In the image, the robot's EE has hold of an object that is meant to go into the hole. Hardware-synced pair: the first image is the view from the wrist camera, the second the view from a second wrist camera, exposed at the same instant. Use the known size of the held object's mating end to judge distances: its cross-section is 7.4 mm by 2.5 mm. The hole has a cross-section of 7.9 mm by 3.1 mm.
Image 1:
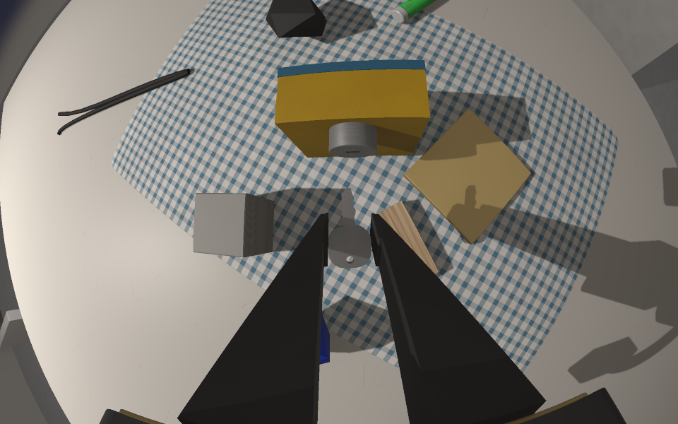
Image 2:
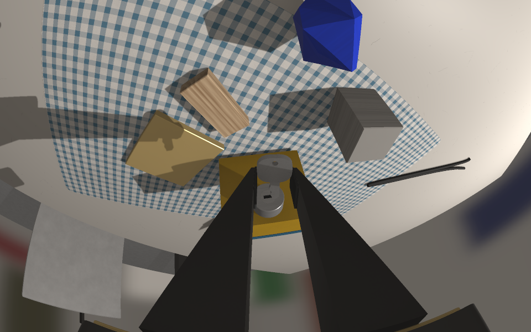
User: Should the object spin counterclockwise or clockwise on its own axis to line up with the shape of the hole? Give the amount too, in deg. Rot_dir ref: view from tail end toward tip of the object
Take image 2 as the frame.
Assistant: Hard to tell from this view: somewhere between 9° clockwise and 23° counterclockwise. I'd look again from closer, or from another side.

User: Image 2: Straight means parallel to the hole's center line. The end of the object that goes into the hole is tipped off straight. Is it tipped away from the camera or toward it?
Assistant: toward

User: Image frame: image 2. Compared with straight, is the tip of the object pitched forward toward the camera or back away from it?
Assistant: The tip is pitched forward toward the camera.

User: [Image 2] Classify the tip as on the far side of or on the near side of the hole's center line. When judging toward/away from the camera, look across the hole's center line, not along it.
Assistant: Near side

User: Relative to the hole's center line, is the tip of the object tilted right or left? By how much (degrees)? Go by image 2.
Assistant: 2° right
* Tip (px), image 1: (348, 188)
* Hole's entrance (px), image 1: (353, 152)
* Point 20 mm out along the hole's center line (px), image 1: (353, 185)
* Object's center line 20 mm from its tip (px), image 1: (349, 225)
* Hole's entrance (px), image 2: (268, 196)
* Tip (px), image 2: (273, 197)
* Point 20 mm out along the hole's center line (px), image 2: (268, 184)
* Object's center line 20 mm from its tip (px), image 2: (274, 180)
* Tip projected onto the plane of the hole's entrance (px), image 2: (272, 211)
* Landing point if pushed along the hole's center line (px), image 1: (348, 144)

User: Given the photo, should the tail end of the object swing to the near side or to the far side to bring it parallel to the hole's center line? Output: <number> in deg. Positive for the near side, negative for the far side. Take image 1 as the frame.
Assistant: 7

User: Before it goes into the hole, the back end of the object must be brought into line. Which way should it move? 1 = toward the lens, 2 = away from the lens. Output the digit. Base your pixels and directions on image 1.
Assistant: 1
